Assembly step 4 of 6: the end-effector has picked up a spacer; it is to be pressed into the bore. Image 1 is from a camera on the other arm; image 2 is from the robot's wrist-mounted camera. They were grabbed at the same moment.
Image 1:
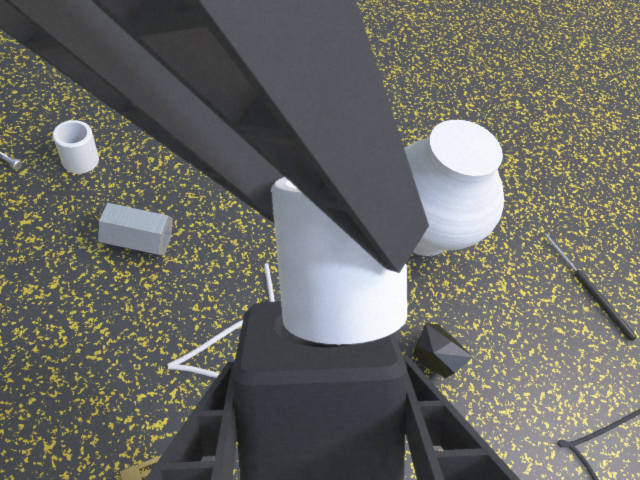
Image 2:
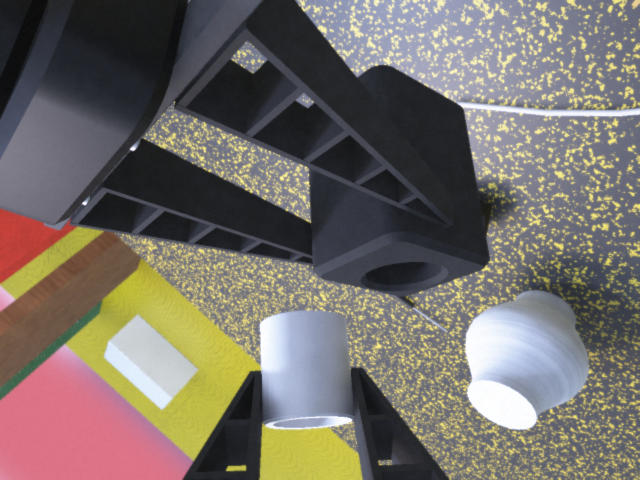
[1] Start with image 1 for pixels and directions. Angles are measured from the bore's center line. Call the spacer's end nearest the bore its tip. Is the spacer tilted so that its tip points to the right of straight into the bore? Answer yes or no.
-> yes

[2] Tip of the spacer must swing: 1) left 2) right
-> 1

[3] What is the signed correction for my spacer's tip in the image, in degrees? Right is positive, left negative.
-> -2.0°

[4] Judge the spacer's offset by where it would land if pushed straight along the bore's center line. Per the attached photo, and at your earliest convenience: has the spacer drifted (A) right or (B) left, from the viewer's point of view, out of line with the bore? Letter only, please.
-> A

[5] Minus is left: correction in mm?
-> -4.5 mm

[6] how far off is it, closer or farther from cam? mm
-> closer, 47.4 mm

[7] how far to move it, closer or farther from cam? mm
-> farther, 47.4 mm

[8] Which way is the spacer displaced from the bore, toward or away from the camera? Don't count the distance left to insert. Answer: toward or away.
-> toward
